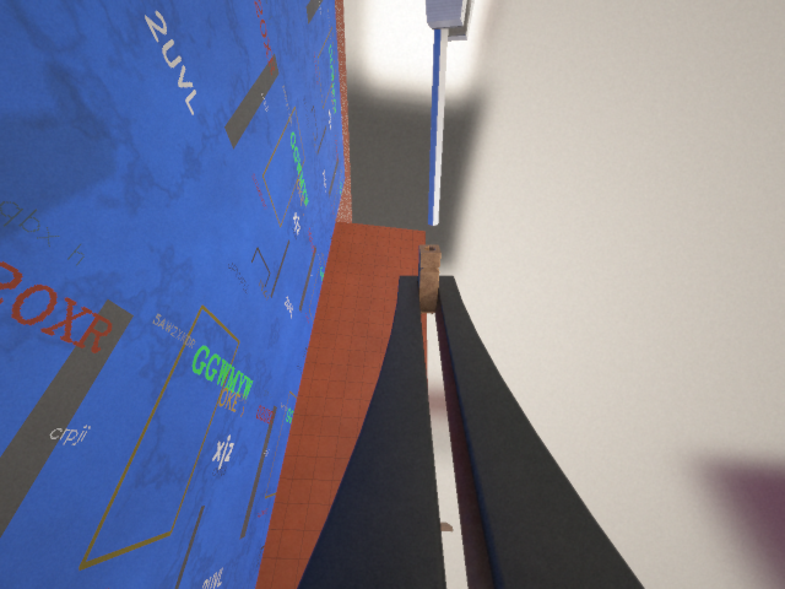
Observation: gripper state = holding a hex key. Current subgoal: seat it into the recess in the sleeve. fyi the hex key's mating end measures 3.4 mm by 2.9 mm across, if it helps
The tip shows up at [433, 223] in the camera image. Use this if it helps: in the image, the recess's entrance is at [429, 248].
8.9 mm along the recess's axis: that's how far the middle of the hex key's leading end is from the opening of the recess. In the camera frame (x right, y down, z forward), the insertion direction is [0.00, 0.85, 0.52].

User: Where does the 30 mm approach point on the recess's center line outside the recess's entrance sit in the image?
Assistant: [436, 141]
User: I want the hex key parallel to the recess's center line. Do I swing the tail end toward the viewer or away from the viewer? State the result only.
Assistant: away
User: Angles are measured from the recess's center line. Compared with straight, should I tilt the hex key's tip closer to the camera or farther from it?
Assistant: Closer to the camera.
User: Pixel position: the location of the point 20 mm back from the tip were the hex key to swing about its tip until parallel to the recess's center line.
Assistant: [438, 146]
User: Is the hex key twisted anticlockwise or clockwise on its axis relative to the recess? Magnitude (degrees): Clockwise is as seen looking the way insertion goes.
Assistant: Can't tell exactly from this view: probably between 15.0° clockwise and 35.0° anticlockwise. I'd look again from closer, or from another side.
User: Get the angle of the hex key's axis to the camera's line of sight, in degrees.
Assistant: 66.6°
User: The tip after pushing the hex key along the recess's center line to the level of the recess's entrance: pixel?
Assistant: [431, 252]
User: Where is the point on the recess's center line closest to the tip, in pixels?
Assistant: [431, 220]
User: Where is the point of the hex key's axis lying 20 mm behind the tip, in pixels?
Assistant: [436, 148]
